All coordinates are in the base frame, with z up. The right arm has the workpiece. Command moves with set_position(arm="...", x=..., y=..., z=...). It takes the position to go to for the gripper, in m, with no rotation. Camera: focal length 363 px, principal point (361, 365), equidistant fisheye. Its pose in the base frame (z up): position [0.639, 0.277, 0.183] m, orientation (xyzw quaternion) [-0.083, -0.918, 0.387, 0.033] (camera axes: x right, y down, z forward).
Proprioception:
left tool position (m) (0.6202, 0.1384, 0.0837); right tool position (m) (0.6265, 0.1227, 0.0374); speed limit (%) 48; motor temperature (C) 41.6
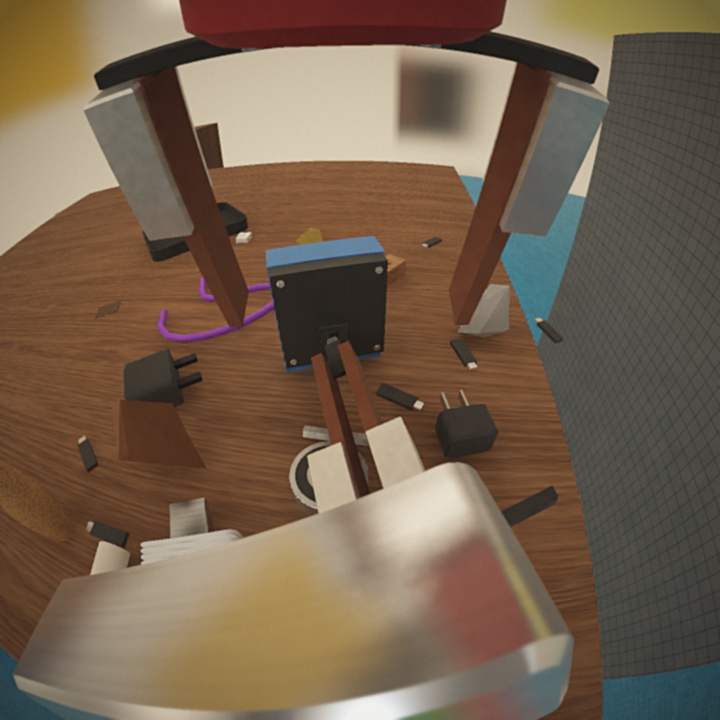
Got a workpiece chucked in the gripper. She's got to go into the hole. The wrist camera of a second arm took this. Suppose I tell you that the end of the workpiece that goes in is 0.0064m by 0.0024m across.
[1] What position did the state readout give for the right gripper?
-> (0.6265, 0.1227, 0.0374)
